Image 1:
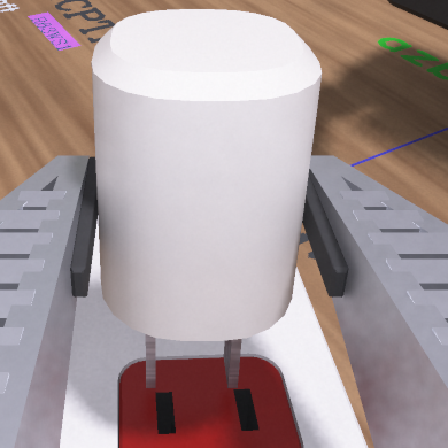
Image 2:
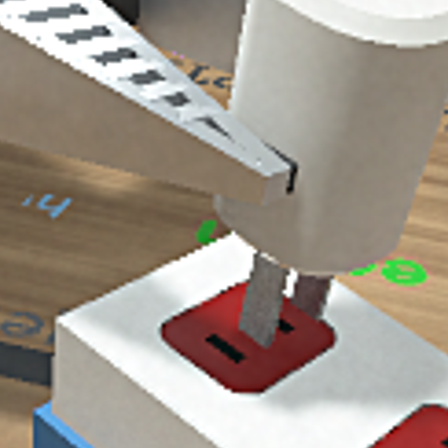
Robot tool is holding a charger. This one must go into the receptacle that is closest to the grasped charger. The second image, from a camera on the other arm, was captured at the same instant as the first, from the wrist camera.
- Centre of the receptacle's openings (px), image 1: (205, 410)
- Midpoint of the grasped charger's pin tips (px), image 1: (190, 373)
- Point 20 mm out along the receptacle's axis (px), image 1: (211, 313)
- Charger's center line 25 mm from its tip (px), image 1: (195, 247)
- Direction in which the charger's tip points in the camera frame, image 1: [0.00, 0.90, 0.44]
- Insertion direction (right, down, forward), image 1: [0.00, 0.90, 0.44]
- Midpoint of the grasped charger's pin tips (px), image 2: (280, 324)
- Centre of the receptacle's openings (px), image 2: (250, 333)
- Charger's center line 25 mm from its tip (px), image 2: (313, 193)
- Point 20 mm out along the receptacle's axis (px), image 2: (273, 234)
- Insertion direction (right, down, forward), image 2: [-0.20, 0.68, 0.71]
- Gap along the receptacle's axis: 3.7 mm
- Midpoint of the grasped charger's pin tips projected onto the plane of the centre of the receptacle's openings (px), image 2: (276, 341)
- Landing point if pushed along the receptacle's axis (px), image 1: (189, 390)
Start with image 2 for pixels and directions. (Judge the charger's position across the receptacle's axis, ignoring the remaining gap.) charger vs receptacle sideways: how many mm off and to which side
4.5 mm, right
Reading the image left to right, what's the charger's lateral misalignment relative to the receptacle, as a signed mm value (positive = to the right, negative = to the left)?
+4.5 mm
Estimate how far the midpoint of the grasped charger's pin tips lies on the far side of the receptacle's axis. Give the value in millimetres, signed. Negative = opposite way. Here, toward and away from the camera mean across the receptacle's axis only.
-0.3
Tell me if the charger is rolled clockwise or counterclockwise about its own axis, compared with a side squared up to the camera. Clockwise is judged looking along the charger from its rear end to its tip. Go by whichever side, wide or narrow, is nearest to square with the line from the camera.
Clockwise
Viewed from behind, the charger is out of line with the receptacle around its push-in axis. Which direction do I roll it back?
Counterclockwise
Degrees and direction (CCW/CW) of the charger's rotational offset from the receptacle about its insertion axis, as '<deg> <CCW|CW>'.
3 CW
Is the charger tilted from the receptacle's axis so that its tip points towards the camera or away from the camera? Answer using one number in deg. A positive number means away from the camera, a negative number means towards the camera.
0
